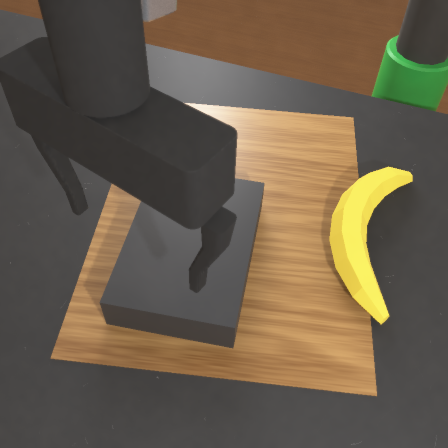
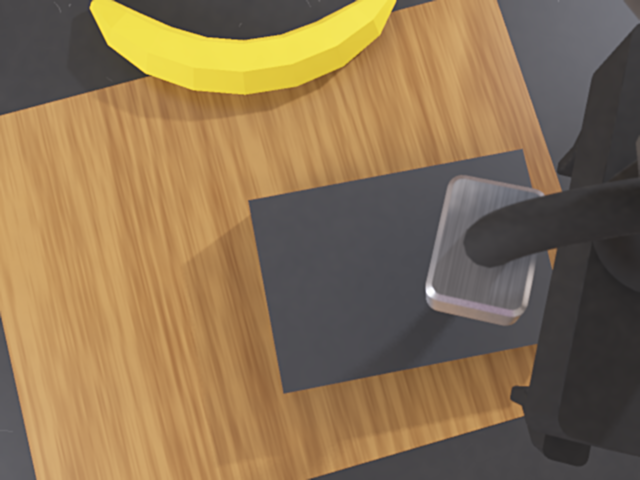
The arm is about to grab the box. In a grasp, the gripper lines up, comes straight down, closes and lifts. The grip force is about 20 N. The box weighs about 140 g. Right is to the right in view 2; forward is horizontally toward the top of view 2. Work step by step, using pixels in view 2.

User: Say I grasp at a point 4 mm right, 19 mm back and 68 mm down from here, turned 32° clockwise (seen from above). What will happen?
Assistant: Open fingertips: (453, 395) and (584, 264)
Their height above the table: 20 mm
Way in: clear.
The fingers overlap it by 14 mm from their tips.
They meet a corner or a slope.
That's too steep for friction to hold.
Answer: It slips out as the fingers close.
